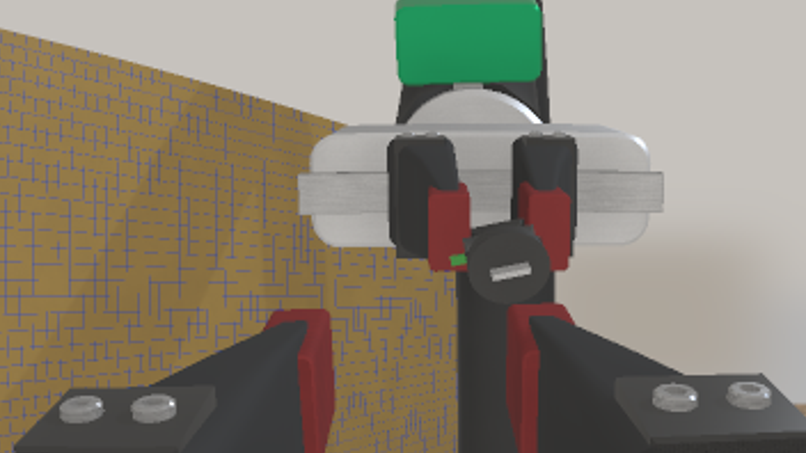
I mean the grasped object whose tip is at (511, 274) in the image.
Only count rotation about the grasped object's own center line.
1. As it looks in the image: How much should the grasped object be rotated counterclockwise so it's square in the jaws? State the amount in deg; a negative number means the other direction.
-11
